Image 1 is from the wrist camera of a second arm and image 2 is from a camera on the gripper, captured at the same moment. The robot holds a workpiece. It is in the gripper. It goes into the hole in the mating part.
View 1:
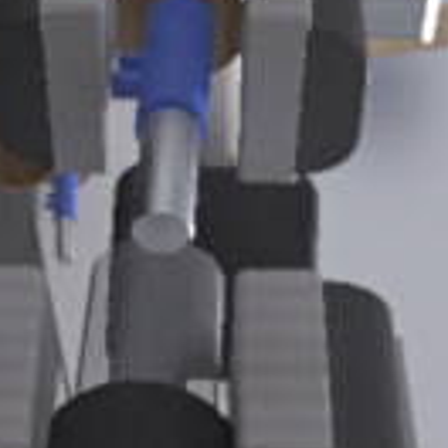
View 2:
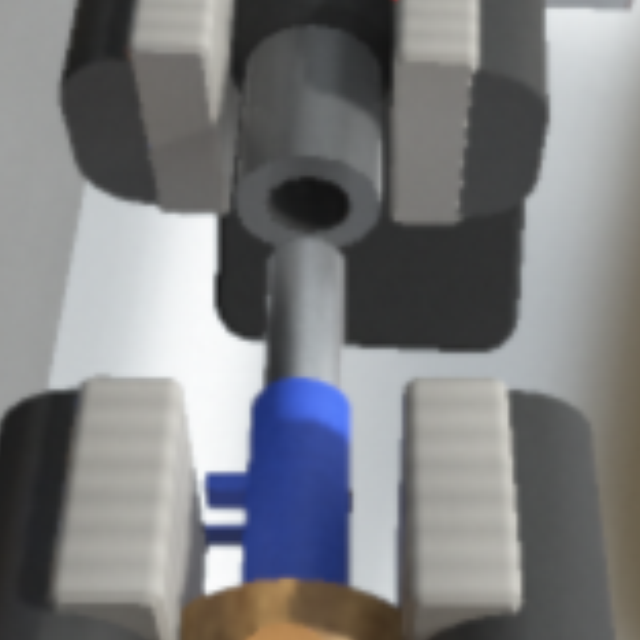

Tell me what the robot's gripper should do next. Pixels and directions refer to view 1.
It's lined up and straight, so guide it straight in.
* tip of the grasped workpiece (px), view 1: (161, 233)
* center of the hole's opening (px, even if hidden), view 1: (156, 281)
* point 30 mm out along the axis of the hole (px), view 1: (176, 61)
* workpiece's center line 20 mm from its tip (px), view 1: (174, 88)
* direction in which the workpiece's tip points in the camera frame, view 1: [-0.05, 0.68, -0.73]
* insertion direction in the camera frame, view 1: [-0.05, 0.68, -0.73]
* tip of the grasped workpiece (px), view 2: (306, 260)
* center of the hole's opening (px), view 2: (308, 205)
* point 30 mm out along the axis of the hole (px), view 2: (296, 547)
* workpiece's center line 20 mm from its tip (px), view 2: (298, 489)
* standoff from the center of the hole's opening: 0.0056 m
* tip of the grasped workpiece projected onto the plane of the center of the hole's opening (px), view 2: (308, 205)
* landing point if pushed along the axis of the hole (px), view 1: (156, 281)
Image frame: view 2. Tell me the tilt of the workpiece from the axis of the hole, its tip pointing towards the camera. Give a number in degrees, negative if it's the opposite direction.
0
